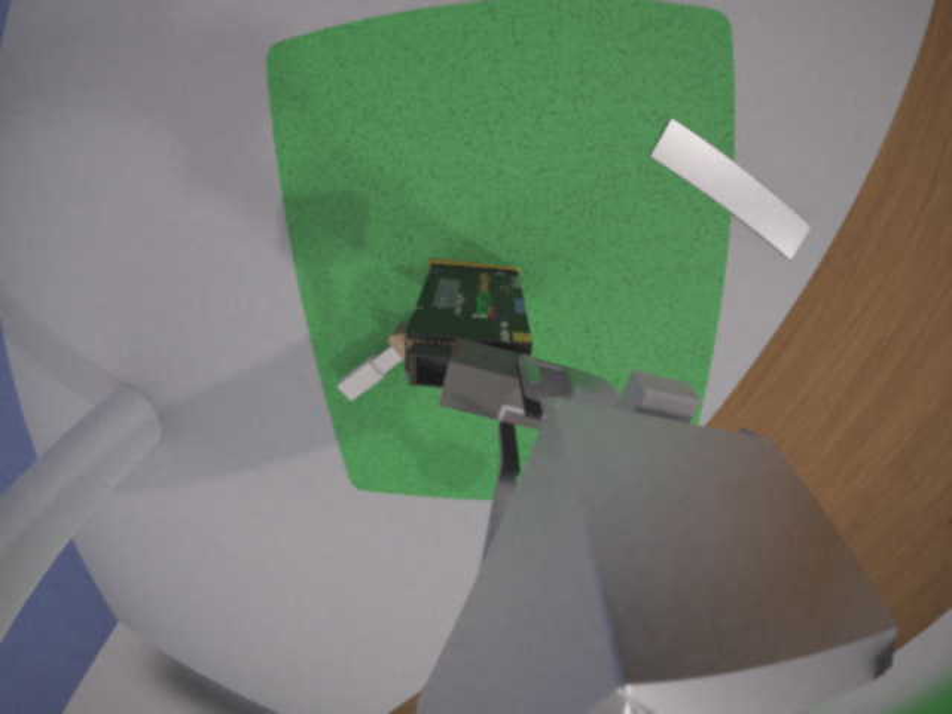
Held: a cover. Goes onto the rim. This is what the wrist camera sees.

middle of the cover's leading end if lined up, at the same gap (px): (464, 386)
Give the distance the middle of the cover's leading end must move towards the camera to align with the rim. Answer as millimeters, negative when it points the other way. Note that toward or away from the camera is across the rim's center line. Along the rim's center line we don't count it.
-4
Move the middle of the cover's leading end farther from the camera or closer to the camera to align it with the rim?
farther
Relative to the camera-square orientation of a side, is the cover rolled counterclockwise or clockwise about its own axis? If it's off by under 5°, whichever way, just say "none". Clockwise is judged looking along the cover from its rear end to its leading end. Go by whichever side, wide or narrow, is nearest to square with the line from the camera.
clockwise
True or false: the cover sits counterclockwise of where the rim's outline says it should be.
False.
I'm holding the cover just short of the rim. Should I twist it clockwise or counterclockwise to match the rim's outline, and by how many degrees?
Counterclockwise, 9 degrees.
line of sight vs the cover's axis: 34°
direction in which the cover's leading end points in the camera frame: [0.10, -0.53, 0.84]
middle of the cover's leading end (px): (516, 375)
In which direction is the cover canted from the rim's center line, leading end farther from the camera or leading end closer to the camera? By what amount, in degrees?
closer, 3°
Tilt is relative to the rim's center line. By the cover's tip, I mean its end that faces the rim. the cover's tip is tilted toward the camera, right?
yes
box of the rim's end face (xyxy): [408, 354, 525, 394]
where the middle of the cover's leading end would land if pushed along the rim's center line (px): (515, 364)
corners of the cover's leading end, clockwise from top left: (456, 336), (589, 372), (571, 411), (445, 379)
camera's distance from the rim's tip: 17.5 cm
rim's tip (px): (465, 375)
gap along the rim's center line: 8 mm
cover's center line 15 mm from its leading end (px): (515, 400)
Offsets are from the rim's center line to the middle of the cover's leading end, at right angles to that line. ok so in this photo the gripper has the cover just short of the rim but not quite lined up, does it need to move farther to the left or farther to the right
farther to the left
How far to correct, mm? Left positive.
19 mm
